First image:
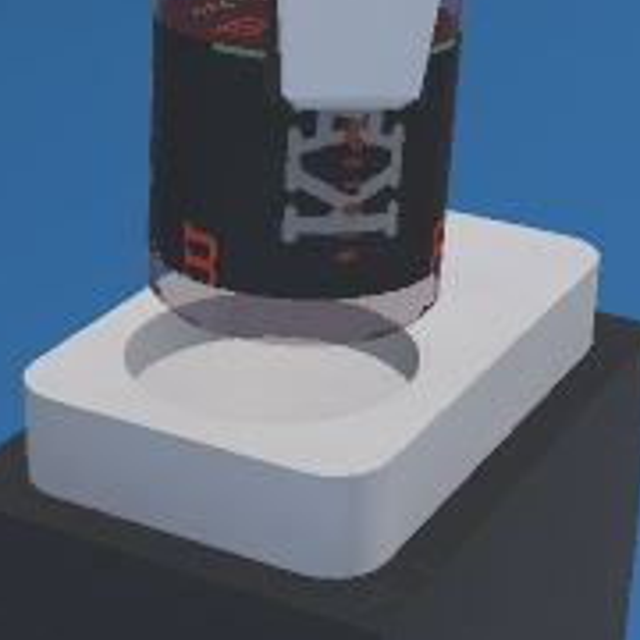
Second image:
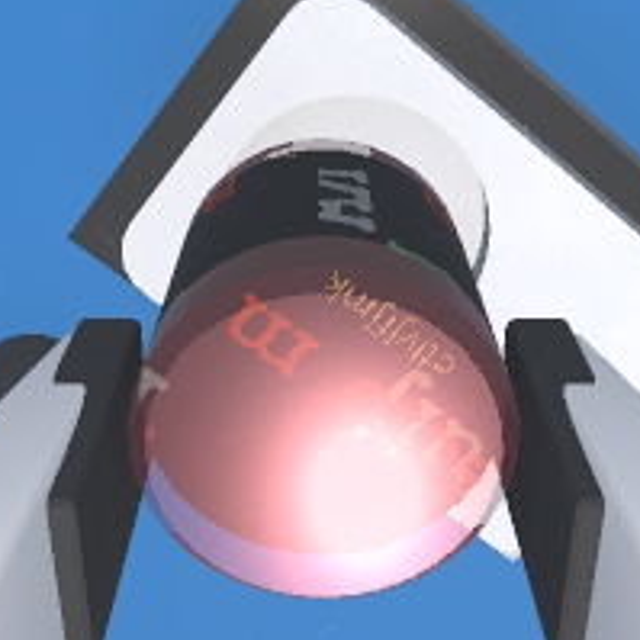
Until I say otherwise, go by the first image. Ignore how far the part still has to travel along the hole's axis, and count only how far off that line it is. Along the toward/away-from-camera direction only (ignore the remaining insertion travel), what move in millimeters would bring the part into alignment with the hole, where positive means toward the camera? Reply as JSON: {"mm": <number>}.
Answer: {"mm": -3.6}
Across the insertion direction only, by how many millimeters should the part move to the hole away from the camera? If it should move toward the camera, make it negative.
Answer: +3.6 mm
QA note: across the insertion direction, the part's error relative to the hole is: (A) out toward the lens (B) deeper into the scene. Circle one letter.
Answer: A
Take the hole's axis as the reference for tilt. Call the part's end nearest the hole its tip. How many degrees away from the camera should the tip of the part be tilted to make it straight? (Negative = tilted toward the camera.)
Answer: 3°
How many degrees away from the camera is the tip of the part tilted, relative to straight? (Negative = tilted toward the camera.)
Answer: -3°
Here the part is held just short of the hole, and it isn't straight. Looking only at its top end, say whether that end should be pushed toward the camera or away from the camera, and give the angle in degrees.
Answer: Toward the camera, 3°
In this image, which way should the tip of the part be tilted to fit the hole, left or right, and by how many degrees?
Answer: Right, 2 degrees
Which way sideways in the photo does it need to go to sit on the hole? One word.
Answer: left
